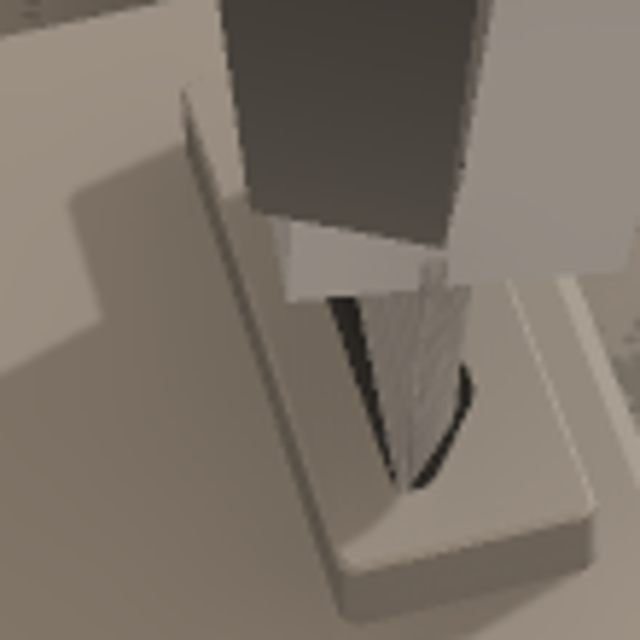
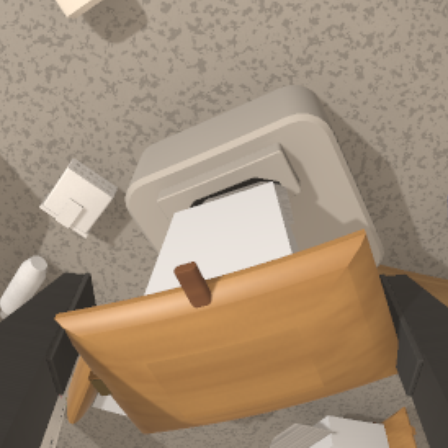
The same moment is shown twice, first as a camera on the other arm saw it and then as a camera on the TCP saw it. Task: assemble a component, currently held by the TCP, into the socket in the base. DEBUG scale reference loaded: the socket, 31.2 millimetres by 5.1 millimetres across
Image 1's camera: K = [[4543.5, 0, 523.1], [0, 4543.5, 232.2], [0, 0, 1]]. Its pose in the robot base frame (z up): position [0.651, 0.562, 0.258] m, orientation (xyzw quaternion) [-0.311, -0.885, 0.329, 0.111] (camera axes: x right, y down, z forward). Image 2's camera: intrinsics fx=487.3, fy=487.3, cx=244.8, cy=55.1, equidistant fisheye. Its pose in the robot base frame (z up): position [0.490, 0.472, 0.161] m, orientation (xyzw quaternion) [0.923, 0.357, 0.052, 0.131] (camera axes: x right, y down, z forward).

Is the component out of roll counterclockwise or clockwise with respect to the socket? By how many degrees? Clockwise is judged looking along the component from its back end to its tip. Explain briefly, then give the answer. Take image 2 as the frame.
Across its tip, its midline runs from (194, 209) to (279, 181)
Matched to the socket, that would run from (195, 213) to (278, 178)
So it's rolled about 6° clockwise
Answer: 6 deg clockwise

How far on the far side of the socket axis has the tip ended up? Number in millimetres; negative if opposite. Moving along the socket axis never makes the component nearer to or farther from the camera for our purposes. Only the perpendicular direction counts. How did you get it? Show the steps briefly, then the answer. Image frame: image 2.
Image 2: tip at (236, 196), socket at (228, 198)
Image 1: tip at (392, 309), socket at (380, 287)
Let g be the gap along the axis, d the offset away from image 2's camera, and s the offset to the right in image 2
s ≈ 2.5 mm
In image 2 it looks -0.7 mm out along the axis: 0.55 g + 0.84 d - 0.01 s = -0.7
In image 1 it looks 0.8 mm across the axis (right is positive): -0.97 d - 0.26 s = 0.8
Solving: g = 1.1 mm, d = -1.5 mm
Answer: -1.5

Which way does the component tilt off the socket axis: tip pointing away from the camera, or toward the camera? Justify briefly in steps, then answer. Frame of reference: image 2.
Tip at (236, 196)
50 mm back along its center line: (236, 298)
If it were straight, that would be at (233, 315)
The difference has a component of 16.5 px toward the camera
At about 3.09 px/mm, that's 16.5 / 3.09 = 5.3 mm
Its back end leans asin(5.3 / 50) = 6° that way, so its tip points away from the camera
Answer: away
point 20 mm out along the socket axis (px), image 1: (369, 77)
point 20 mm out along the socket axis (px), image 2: (226, 237)
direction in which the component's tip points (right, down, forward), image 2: [-0.02, -0.18, 0.98]
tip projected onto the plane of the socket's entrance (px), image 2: (236, 194)
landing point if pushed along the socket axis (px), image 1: (393, 319)
